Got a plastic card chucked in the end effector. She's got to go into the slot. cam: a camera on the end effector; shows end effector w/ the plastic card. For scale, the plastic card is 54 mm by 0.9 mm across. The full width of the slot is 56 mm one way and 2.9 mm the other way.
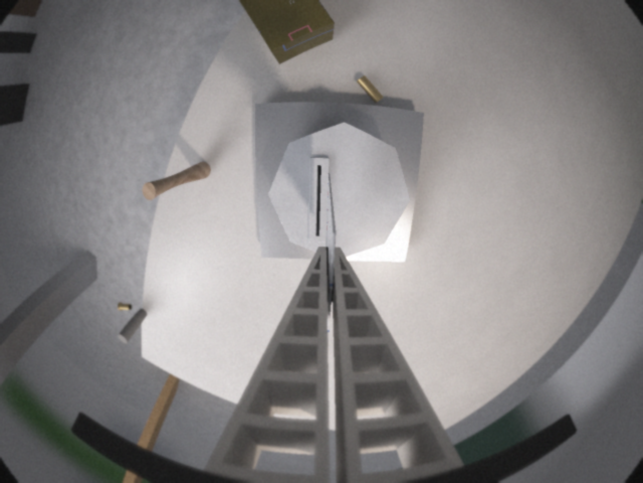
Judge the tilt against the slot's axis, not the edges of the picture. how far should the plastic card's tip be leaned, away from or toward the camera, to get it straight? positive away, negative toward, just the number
+3°

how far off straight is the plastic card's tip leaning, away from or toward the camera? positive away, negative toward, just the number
-3°

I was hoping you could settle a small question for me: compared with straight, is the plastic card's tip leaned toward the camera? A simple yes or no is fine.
Yes

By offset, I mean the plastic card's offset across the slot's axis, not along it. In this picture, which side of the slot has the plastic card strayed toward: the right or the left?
It has strayed toward the right.

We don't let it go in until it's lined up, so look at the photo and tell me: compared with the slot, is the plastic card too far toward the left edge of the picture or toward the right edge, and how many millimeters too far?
Toward the right edge, 6.2 mm
